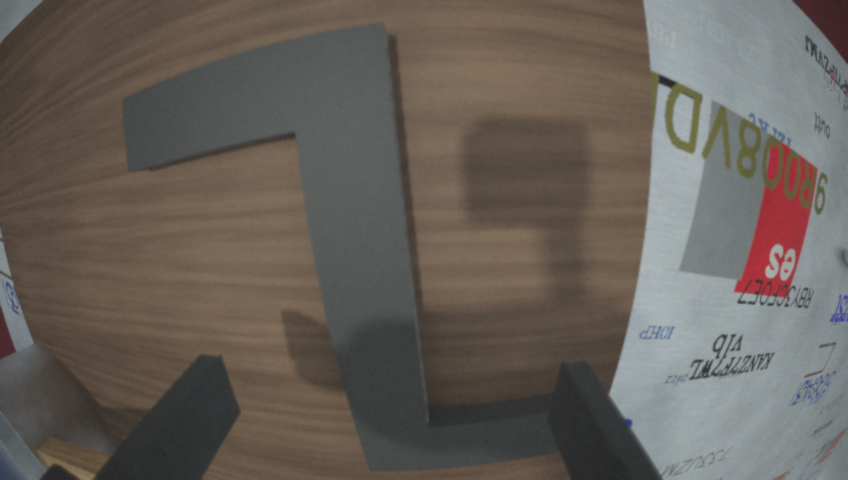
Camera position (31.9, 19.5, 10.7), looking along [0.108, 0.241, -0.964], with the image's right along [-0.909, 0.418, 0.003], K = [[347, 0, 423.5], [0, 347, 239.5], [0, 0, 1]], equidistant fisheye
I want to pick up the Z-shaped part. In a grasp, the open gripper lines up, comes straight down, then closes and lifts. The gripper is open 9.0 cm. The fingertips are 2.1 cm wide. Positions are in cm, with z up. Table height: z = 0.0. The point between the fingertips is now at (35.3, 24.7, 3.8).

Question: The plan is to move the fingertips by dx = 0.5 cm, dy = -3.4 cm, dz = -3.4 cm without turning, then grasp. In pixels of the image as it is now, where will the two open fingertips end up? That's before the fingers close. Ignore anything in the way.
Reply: (215, 252) and (475, 253)

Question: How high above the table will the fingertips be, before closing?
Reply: 0.5 cm

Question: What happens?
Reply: It's held firmly, and lifts cleanly.
